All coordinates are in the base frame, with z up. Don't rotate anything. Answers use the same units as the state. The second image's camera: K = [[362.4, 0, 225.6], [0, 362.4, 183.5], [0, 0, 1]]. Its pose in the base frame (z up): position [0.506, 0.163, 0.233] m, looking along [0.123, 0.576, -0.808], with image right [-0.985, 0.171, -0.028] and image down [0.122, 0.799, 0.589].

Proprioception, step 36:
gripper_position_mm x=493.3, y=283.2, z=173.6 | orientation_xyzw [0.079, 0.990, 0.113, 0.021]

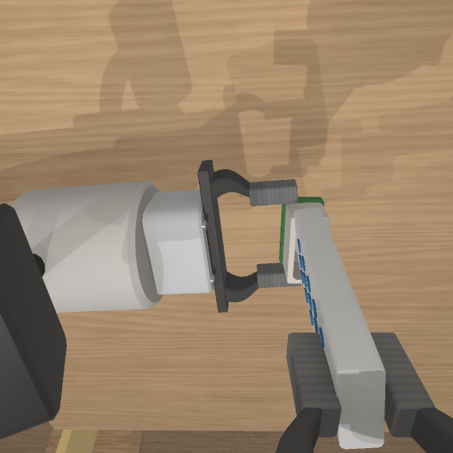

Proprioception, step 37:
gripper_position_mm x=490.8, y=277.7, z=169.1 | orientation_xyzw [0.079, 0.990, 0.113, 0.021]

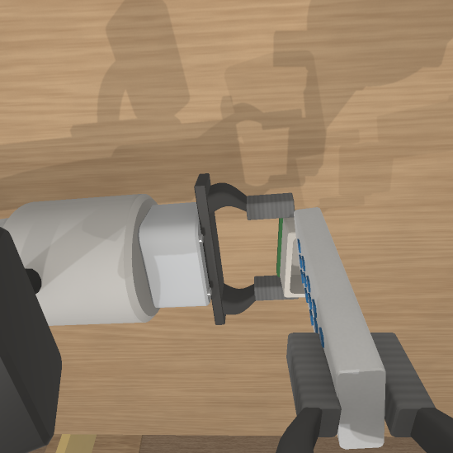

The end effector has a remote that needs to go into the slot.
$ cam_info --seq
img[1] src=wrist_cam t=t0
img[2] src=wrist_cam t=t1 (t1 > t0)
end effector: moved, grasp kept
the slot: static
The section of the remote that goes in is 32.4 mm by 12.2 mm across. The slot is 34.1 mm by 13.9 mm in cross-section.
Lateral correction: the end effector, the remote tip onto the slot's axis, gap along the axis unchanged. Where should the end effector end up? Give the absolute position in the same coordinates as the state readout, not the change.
x=493.0, y=298.3, z=174.3
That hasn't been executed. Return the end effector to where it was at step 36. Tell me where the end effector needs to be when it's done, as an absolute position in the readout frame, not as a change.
x=493.3, y=283.2, z=173.6
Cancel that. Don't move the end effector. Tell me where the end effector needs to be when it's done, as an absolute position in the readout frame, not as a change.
x=490.8, y=277.7, z=169.1
